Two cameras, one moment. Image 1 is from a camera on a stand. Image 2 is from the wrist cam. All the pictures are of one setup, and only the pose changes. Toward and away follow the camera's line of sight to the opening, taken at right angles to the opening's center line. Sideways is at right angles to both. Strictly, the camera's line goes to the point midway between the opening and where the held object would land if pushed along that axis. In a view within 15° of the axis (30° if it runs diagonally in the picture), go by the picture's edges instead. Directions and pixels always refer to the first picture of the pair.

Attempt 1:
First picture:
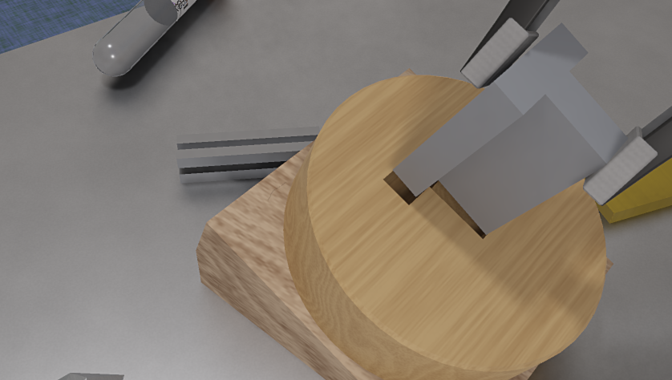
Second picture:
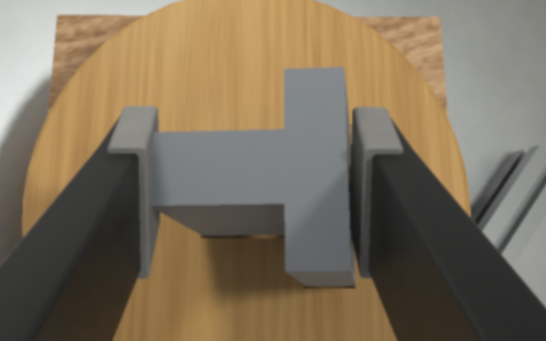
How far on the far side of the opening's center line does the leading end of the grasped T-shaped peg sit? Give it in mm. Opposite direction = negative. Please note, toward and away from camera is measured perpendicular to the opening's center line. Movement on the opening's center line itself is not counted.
-0.1
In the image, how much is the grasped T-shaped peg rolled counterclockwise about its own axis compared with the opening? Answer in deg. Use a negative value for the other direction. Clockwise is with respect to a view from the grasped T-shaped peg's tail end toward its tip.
0.0
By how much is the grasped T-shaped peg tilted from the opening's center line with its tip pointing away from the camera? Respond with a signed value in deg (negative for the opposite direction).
0.2
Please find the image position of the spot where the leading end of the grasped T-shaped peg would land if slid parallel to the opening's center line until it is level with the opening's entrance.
(454, 188)

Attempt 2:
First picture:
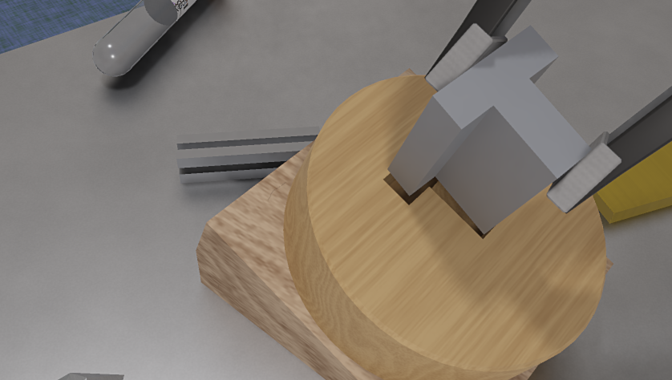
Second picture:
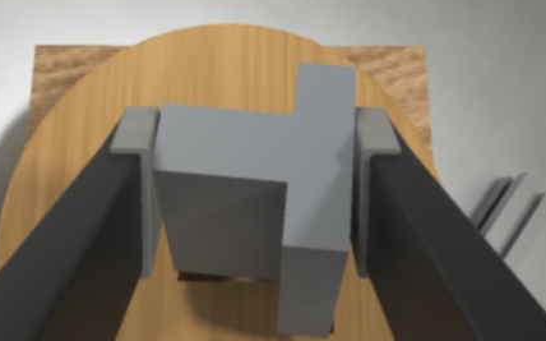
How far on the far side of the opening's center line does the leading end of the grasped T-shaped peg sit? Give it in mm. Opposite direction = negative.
0.1
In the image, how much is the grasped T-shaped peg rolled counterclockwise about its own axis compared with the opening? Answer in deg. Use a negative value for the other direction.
-5.8
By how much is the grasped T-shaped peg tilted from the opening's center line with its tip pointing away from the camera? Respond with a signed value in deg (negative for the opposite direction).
14.9
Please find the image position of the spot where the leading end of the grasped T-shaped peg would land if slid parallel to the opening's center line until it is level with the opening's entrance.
(454, 188)

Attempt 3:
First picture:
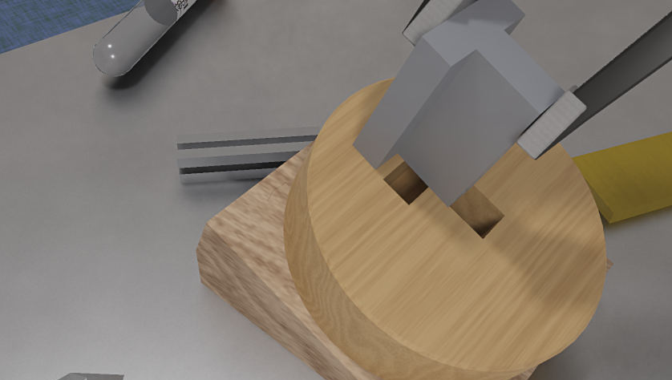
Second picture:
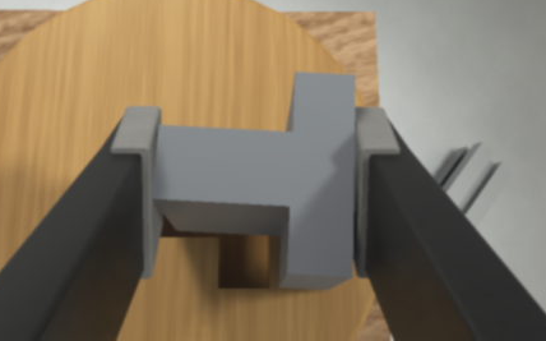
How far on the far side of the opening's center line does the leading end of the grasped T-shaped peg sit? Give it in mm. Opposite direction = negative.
1.0
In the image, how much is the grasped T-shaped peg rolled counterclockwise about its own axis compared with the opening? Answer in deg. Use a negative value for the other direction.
-3.0
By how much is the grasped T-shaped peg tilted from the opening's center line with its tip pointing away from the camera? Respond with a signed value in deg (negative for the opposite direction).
0.3
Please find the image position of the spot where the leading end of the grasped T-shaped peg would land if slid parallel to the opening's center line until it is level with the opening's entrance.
(422, 158)

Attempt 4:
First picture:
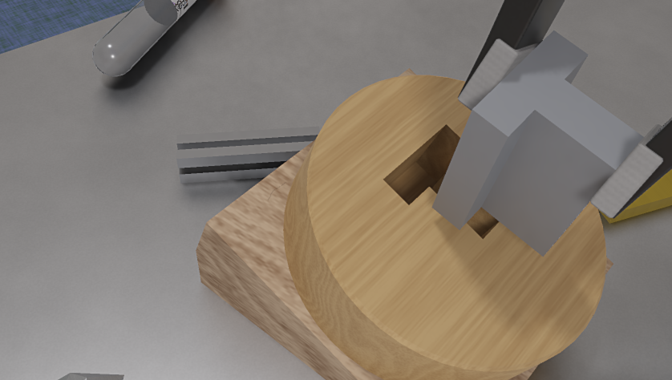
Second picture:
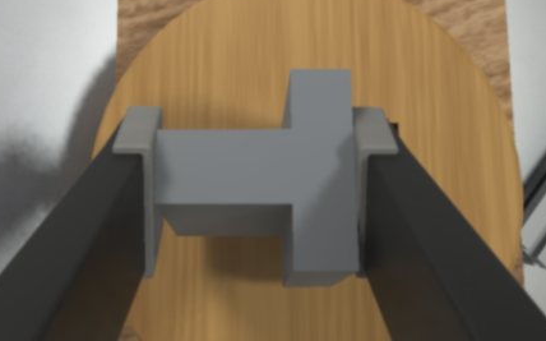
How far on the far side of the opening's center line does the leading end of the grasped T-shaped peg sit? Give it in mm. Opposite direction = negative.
1.4
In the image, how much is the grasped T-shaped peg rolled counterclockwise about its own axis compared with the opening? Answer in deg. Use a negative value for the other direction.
0.3
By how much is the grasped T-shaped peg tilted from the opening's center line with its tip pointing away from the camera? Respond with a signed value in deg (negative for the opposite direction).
11.4
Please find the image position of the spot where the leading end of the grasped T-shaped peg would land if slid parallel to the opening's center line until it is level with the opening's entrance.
(492, 222)

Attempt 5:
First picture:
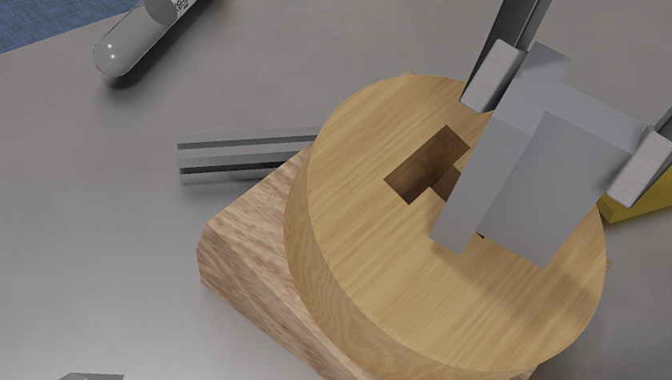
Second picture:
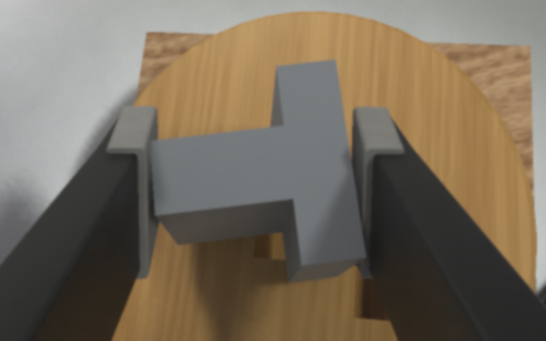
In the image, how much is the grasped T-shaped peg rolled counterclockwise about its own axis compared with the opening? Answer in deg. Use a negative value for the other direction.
12.2
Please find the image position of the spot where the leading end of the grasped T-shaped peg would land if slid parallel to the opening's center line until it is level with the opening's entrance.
(489, 234)
